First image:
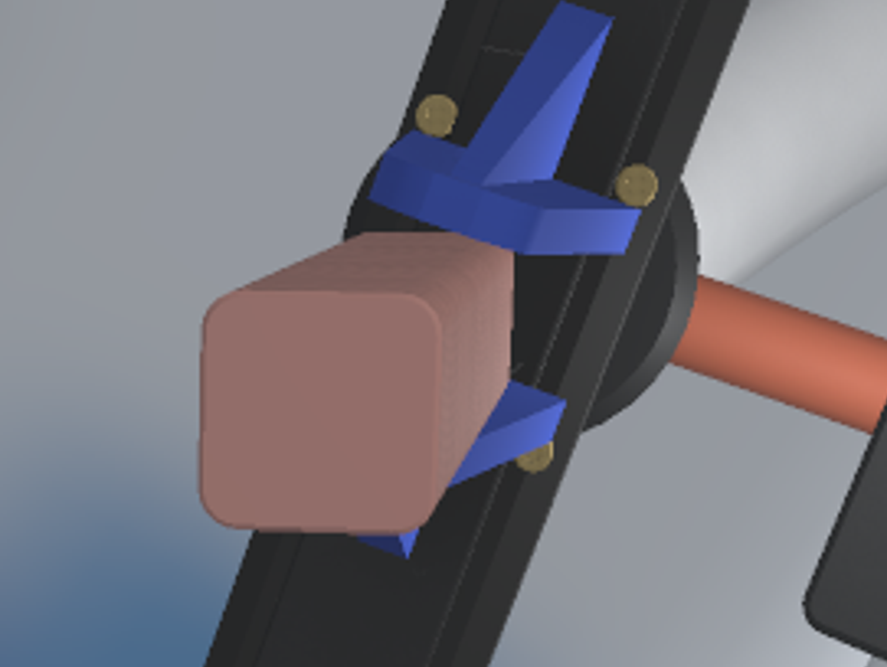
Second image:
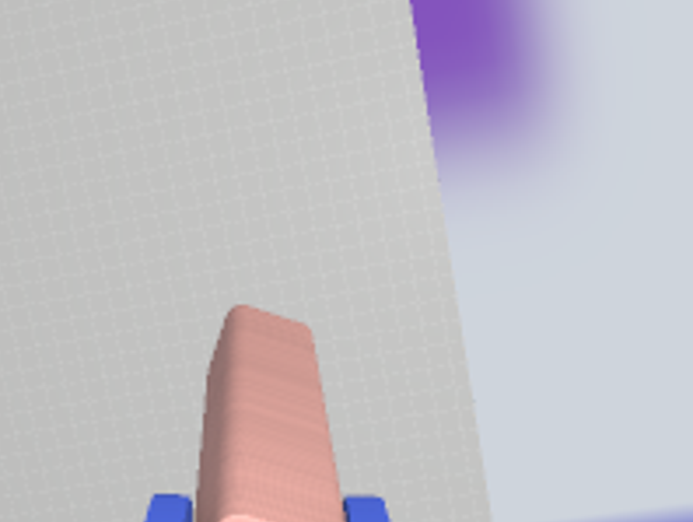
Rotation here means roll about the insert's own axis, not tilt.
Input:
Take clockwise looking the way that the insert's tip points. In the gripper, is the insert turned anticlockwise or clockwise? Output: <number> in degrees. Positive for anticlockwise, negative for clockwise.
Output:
-18
